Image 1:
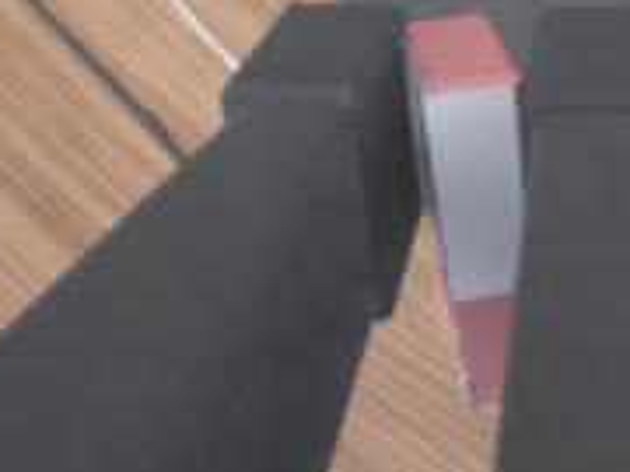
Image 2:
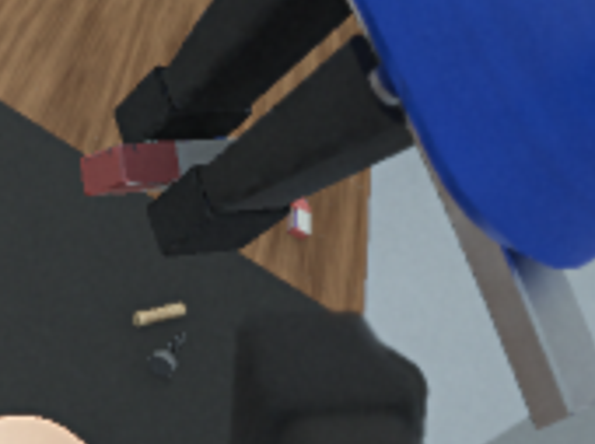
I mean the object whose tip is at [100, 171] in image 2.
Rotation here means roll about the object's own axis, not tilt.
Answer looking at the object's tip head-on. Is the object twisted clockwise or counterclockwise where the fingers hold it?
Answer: clockwise
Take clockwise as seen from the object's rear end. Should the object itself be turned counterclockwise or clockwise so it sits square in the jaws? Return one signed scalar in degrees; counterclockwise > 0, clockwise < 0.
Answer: -18
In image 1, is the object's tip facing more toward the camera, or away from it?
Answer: away
